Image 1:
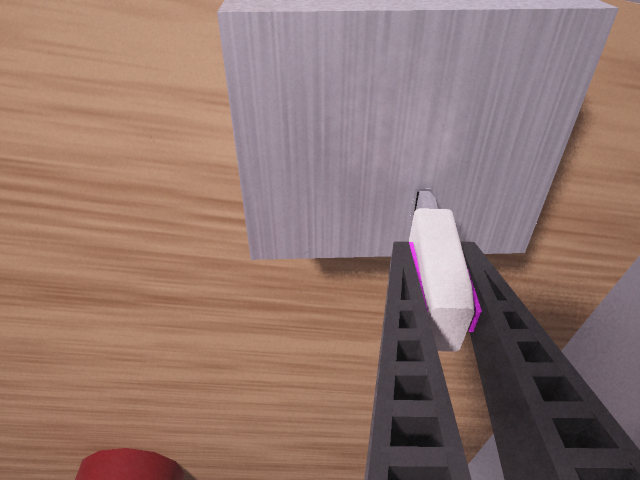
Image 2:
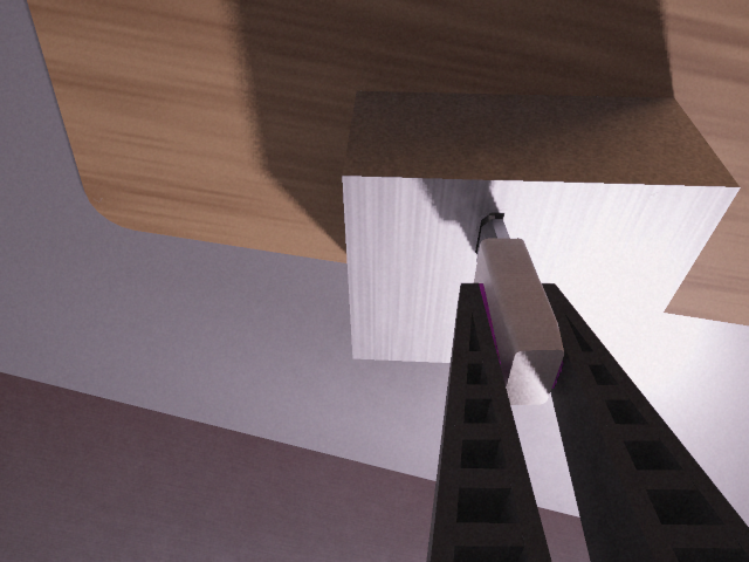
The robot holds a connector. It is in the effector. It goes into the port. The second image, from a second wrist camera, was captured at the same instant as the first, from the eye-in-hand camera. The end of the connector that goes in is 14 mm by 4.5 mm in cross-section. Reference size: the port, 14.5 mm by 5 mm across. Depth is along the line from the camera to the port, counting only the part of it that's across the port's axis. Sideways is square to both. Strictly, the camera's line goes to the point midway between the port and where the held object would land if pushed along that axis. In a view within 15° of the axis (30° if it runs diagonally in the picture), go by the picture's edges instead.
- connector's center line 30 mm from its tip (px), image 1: (440, 296)
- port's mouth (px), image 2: (488, 236)
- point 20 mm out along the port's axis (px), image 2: (498, 301)
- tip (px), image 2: (488, 243)

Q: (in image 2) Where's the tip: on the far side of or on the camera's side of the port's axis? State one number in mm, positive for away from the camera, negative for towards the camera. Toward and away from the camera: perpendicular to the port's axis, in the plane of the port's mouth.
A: 1

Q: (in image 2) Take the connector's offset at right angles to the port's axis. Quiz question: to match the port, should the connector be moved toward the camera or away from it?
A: Toward it
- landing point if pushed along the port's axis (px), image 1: (423, 209)
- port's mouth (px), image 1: (422, 213)
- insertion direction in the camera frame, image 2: [0.05, -0.72, 0.69]
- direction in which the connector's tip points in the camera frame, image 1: [0.05, -0.69, 0.72]
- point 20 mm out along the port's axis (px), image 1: (440, 261)

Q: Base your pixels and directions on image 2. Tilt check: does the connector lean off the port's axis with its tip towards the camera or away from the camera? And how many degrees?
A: away, 3°
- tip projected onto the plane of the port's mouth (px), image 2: (487, 241)
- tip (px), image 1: (423, 211)

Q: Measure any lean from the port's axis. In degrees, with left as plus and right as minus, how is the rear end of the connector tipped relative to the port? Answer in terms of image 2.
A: -6°
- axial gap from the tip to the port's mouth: 1 mm

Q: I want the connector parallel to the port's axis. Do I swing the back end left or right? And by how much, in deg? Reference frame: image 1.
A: right, 6°

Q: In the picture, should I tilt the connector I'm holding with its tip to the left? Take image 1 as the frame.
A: Yes
